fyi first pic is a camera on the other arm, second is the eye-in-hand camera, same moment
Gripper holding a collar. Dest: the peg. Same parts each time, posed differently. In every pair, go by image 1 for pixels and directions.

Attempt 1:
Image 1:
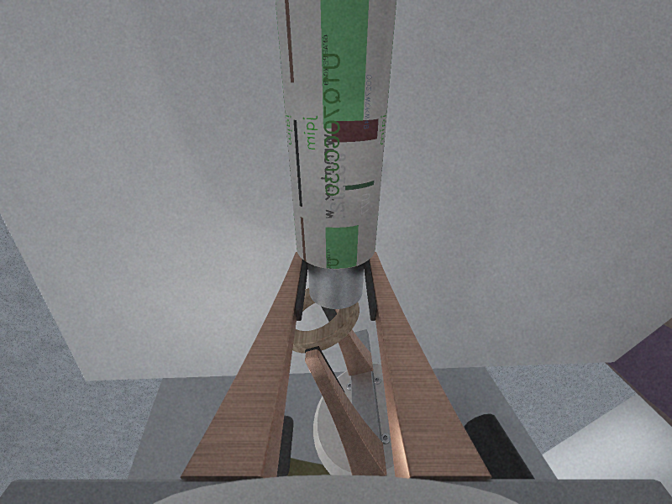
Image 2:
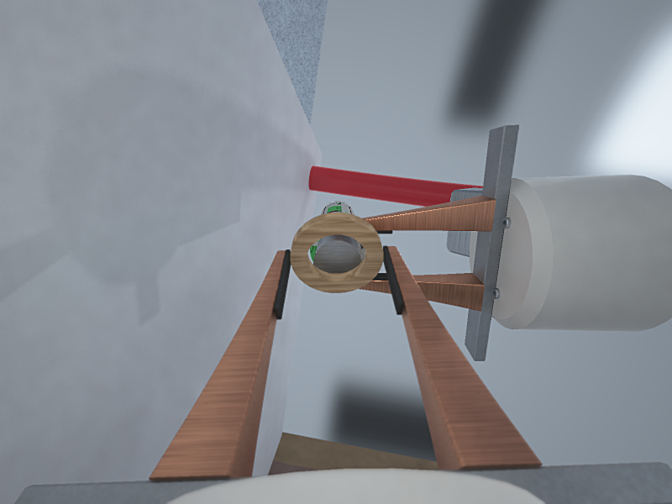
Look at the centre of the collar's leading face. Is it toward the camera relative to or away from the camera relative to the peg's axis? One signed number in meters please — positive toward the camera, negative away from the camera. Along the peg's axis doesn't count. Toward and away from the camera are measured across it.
-0.0005
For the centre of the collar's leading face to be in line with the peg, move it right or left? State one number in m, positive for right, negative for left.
+0.0092

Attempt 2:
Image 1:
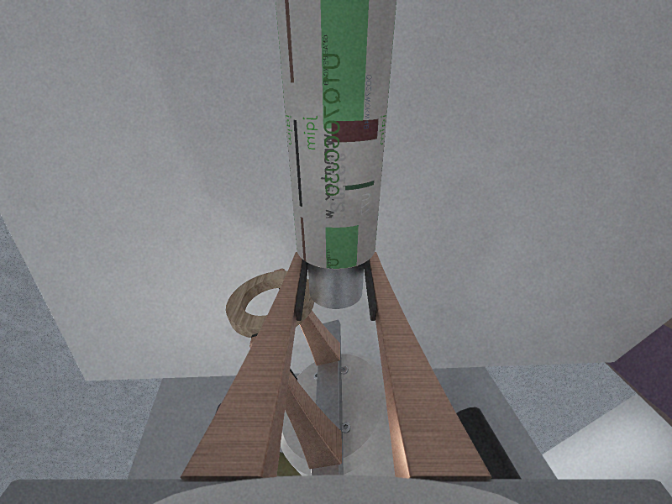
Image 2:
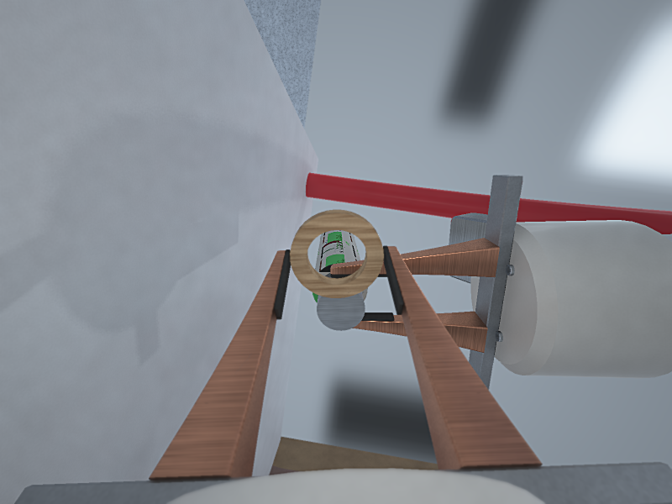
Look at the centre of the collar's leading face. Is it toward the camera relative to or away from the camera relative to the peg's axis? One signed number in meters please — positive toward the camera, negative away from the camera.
-0.0054
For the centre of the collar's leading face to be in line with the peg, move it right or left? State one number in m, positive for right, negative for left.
+0.0283

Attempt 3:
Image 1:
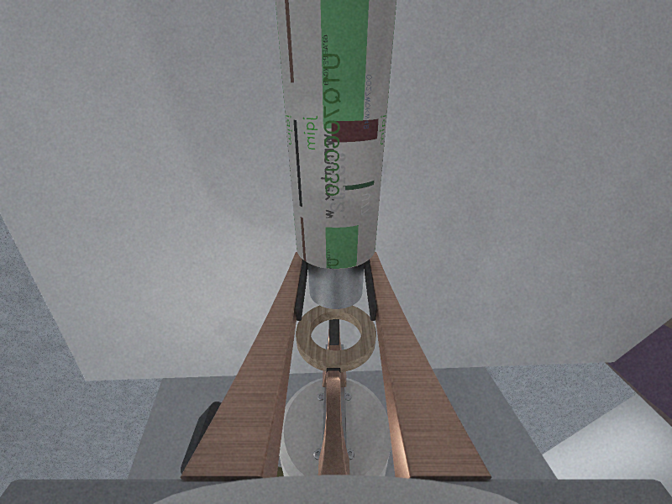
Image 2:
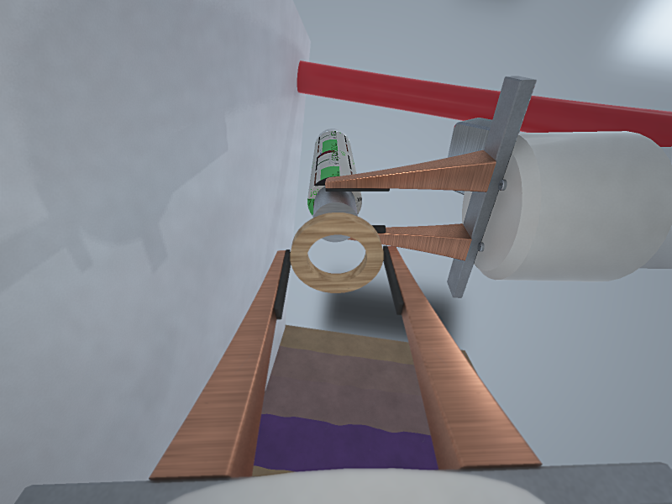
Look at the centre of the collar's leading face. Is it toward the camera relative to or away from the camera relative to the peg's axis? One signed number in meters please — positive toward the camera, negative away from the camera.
0.0000
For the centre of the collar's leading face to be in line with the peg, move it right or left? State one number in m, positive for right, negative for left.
0.0000
